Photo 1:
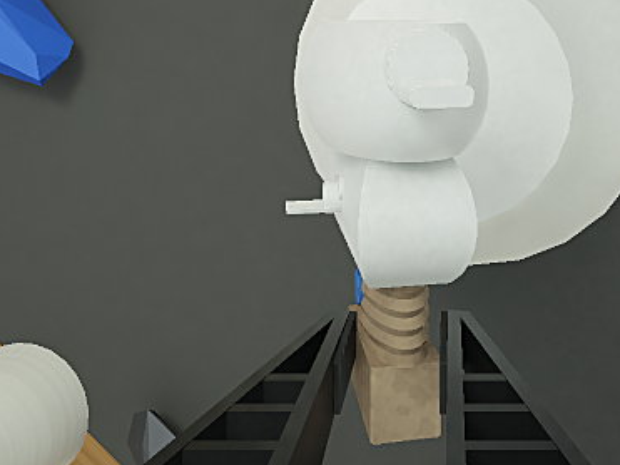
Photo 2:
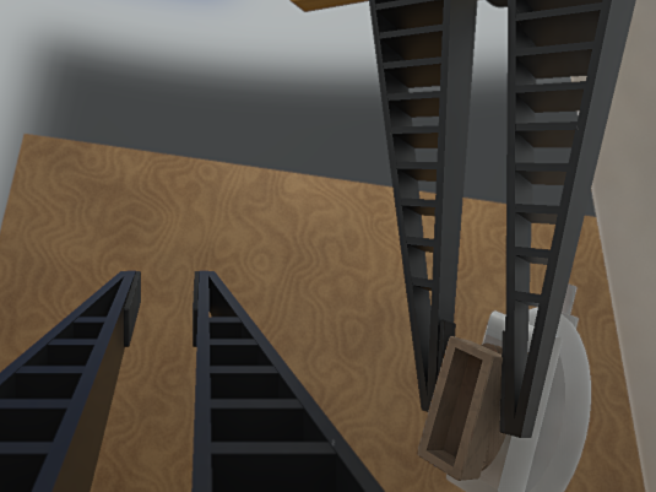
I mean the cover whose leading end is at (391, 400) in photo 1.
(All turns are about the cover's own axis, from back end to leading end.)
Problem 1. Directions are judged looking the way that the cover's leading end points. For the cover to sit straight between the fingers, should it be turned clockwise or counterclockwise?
clockwise
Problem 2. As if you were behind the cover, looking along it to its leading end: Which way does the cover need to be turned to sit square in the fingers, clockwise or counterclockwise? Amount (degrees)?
clockwise, 13 deg
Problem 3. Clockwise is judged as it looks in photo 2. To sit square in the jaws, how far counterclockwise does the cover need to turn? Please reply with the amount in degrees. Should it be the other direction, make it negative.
13
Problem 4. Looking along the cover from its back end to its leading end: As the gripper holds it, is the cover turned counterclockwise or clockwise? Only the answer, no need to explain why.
counterclockwise
